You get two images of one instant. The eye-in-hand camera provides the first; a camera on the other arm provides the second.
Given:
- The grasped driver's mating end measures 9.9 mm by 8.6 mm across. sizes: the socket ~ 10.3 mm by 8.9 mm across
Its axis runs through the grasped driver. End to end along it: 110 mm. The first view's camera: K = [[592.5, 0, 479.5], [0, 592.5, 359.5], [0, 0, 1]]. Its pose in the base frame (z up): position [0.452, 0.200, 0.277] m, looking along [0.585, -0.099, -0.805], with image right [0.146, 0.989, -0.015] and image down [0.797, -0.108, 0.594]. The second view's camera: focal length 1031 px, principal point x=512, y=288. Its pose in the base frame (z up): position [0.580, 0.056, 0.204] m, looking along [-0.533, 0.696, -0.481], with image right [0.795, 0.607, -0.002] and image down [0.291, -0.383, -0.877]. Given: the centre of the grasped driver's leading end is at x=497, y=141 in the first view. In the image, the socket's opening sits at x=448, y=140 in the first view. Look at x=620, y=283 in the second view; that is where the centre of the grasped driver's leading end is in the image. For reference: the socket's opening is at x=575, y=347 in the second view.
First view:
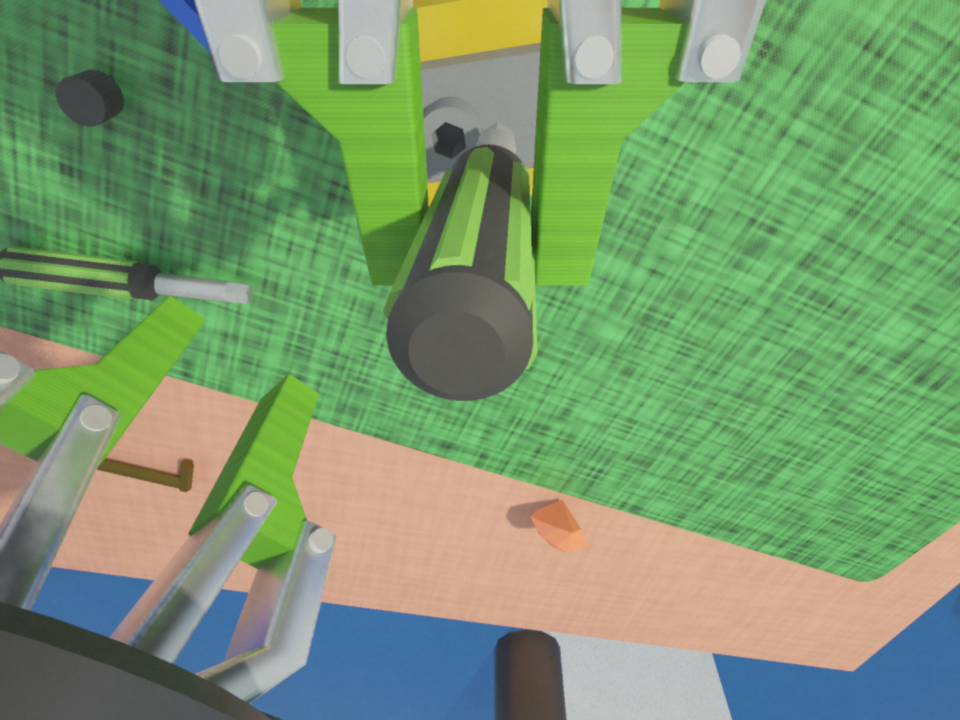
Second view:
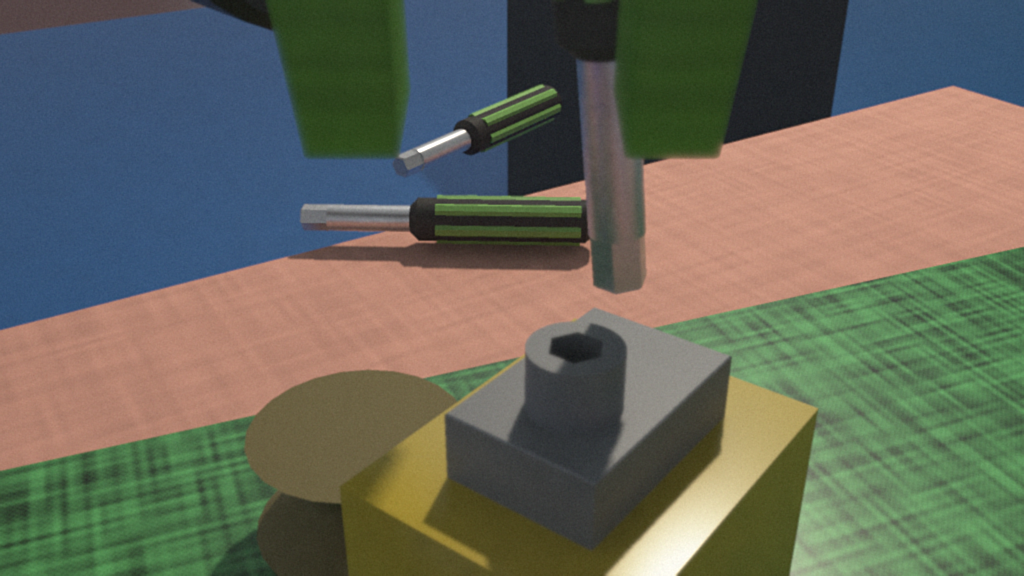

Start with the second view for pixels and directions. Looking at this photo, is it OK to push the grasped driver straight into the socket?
No. Tilt the grasped driver's rear end 5.6 degrees to the right, pivoting on its tip. Turn it 8.4 degrees anticlockwise, as seen from its rear end. Move the grasped driver 7.2 mm to the left and 11.4 mm toward the viewer. Then push it straight in.
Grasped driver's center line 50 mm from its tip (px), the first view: x=487, y=195
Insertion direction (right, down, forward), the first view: [0.02, -0.59, 0.80]
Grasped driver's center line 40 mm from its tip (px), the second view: x=607, y=60
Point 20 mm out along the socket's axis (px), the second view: x=579, y=242
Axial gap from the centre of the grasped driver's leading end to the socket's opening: 6.7 mm
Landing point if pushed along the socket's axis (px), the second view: x=618, y=315
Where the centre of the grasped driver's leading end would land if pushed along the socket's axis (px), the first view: x=497, y=134
